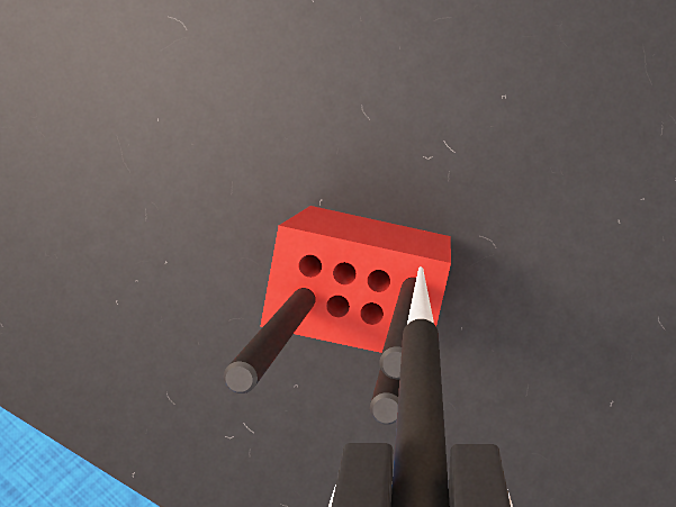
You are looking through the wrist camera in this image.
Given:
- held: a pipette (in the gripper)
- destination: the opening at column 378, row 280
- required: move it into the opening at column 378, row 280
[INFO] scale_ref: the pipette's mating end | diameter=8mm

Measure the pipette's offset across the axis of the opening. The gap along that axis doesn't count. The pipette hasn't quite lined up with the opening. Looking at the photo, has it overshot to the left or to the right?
It has overshot to the right.
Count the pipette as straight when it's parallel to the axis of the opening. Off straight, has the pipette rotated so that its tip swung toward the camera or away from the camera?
Toward the camera
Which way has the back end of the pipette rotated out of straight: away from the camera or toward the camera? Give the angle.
Away from the camera, 4°
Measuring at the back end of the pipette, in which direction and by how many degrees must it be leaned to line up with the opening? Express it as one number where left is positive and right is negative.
+4°
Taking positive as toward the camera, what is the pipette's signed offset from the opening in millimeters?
+16 mm
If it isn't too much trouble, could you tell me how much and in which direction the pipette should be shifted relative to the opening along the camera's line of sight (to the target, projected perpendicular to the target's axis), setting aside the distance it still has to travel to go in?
16 mm away from the camera
